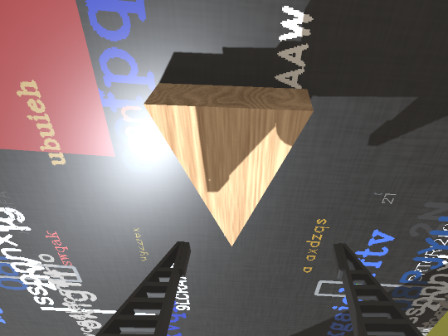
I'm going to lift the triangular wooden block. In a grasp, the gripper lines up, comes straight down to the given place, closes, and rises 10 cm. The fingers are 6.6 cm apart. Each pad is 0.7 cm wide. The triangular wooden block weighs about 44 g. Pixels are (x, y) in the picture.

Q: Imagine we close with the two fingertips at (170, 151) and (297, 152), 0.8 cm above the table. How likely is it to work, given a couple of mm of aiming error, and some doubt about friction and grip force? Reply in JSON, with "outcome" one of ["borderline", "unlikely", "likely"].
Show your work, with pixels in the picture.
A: Way in: clear.
The fingers overlap it by 1.5 cm from their tips.
Width at the pads: 4.7 cm
Once gripped, the pads press on it about 20° from head-on.
Weight: about 44 g
Center of mass: (231, 151), 0.3 cm horizontally from the middle of where it's gripped
The pads can hold that.
Answer: {"outcome": "likely"}
